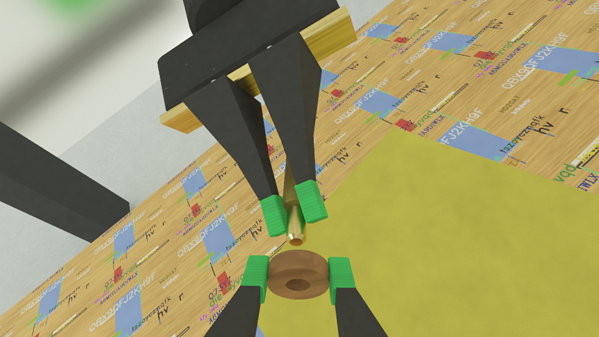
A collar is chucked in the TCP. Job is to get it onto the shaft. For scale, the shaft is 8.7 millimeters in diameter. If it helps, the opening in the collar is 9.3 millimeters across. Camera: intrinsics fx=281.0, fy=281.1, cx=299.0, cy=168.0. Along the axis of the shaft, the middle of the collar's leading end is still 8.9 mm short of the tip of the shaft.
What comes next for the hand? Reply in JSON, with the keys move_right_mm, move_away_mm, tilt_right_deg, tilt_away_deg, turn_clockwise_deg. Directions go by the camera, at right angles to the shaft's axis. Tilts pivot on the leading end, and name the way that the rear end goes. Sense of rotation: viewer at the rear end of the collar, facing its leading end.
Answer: {"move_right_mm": -1.2, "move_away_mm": -3.4, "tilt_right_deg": 0, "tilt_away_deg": 0, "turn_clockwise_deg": 0}

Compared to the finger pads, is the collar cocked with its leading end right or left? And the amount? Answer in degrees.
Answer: 0 deg
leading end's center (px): [298, 266]
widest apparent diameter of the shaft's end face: 13 px
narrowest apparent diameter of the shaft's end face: 8 px
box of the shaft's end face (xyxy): [289, 238, 302, 246]
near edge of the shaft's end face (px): [296, 238]
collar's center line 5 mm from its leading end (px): [298, 277]
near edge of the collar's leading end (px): [299, 249]
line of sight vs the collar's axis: 59 deg
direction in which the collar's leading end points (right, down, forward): [0.02, -0.64, 0.77]
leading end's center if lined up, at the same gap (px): [295, 261]
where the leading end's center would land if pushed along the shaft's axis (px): [298, 247]
